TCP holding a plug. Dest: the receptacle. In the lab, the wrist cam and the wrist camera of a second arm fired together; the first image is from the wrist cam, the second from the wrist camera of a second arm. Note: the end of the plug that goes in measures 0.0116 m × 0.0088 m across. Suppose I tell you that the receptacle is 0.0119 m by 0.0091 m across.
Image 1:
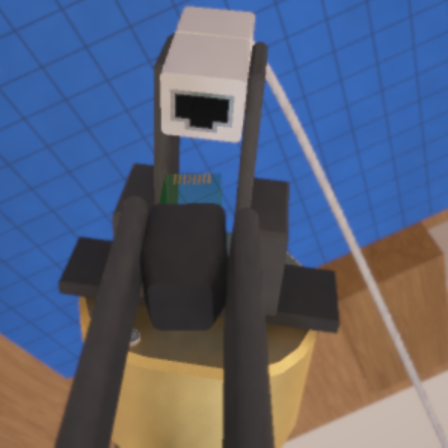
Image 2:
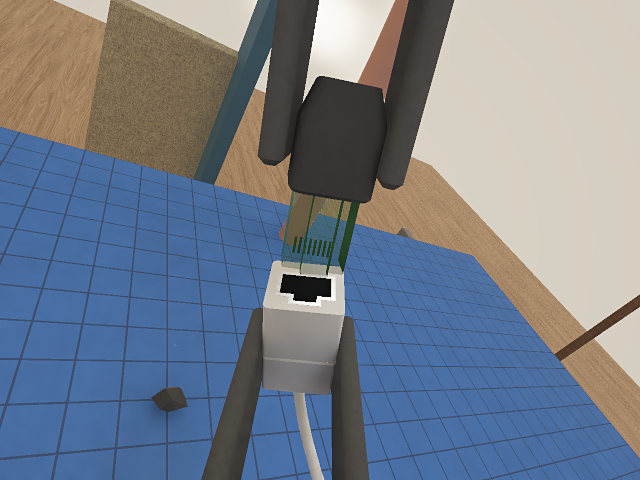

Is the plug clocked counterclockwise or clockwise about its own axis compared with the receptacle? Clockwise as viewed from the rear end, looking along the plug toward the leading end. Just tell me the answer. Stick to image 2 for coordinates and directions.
counterclockwise
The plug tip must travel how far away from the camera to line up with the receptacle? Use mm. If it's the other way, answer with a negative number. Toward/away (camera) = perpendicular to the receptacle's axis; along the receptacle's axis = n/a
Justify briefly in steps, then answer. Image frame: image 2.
Image 2: leading end at (311, 264), receptacle at (306, 285)
Image 1: leading end at (193, 186), receptacle at (201, 108)
Let g be the gap along the axis, d the offset away from image 2's camera, and s the offset to the right in image 2
s ≈ 0.6 mm
In image 2 it looks 4.2 mm out along the axis: 0.77 g + 0.64 d = 4.2
In image 1 it looks 16.3 mm out along the axis: 0.64 g - 0.76 d - 0.11 s = 16.3
Solving: g = 13.7 mm, d = -10.0 mm
Answer: 10.0
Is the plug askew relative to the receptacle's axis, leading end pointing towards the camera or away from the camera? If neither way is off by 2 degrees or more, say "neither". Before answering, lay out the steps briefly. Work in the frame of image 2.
If it were straight, the plug would be seen about 53° from end-on
It's seen about 66° from end-on
Its rear end leans 66 - 53 = 13° away from the camera, so its leading end points towards the camera
Answer: towards
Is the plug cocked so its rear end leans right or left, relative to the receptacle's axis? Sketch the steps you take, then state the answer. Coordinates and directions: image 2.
Leading end at (311, 264)
30 mm back along its center line: (344, 100)
If it were straight, that would be at (327, 102)
The difference has a component of 17.0 px right
At about 6.37 px/mm, that's 17.0 / 6.37 = 2.7 mm
Its rear end leans asin(2.7 / 30) = 5° that way, so its leading end points left
Answer: right
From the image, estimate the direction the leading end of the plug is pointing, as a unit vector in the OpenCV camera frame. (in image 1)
[0.04, -0.43, 0.90]
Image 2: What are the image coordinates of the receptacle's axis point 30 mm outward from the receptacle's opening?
(318, 165)
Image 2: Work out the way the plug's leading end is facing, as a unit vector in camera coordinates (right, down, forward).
[-0.19, 0.92, 0.35]
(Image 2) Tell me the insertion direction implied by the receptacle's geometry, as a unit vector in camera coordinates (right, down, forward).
[-0.09, 0.83, 0.55]
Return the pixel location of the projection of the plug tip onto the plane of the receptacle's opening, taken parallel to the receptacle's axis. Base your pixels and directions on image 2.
(305, 315)
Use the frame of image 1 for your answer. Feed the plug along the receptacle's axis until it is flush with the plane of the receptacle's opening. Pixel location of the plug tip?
(202, 141)
